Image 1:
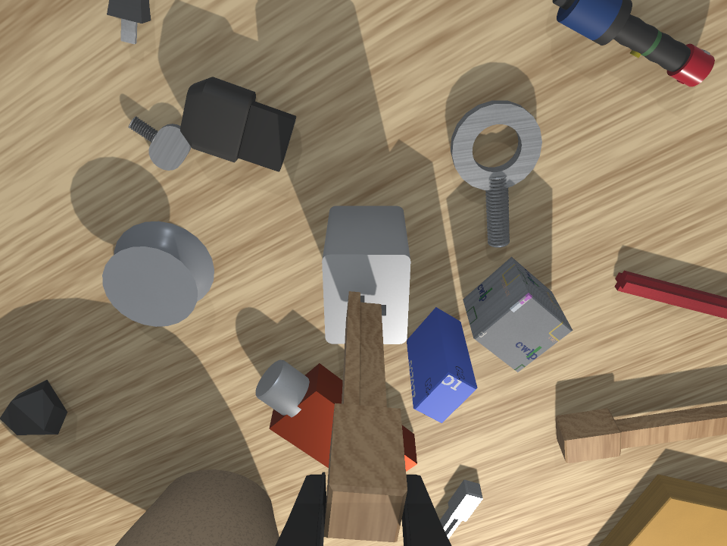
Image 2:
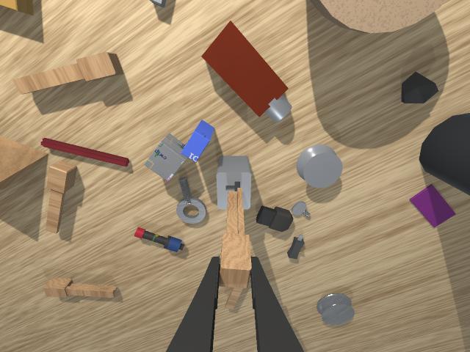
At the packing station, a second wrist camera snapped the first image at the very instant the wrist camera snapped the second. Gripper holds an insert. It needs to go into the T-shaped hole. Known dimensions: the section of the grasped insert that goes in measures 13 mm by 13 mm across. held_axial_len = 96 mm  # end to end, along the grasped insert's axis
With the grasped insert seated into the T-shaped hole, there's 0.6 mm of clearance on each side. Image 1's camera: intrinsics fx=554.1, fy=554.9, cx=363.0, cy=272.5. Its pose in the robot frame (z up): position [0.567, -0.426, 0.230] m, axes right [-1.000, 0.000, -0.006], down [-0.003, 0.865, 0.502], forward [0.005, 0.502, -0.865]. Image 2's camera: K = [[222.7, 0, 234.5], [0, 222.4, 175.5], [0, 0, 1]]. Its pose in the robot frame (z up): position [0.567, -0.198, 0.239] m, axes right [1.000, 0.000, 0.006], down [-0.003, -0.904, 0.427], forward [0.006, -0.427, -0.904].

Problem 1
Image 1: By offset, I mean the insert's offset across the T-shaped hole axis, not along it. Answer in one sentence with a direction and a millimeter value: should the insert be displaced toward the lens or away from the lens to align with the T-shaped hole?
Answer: It should be displaced 4 mm away from the lens.

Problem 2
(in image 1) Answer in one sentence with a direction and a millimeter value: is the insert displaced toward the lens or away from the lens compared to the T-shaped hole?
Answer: It is displaced 4 mm toward the lens.

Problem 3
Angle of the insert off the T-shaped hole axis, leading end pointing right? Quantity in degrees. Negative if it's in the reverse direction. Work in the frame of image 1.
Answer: 0

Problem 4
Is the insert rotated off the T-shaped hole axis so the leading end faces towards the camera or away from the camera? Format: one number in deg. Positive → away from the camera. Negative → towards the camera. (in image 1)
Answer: 2

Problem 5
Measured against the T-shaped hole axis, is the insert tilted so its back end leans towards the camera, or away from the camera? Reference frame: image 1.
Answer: towards

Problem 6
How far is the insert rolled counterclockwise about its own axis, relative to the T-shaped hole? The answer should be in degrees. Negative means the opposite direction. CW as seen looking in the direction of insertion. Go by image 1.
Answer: -6
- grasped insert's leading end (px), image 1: (364, 306)
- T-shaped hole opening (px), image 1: (368, 310)
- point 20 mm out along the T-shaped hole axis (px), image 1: (368, 341)
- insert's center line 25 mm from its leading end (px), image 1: (364, 343)
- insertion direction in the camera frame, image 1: [0.01, -0.50, 0.87]
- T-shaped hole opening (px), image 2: (232, 187)
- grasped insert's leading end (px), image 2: (234, 192)
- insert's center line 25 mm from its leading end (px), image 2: (234, 207)
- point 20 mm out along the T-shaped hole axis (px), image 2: (232, 198)
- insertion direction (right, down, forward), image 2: [-0.01, -0.43, 0.90]
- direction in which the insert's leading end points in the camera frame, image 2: [0.00, -0.46, 0.89]
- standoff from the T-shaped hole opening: 3 mm
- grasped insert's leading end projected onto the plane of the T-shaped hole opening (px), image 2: (234, 191)
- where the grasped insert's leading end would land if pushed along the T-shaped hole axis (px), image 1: (364, 302)
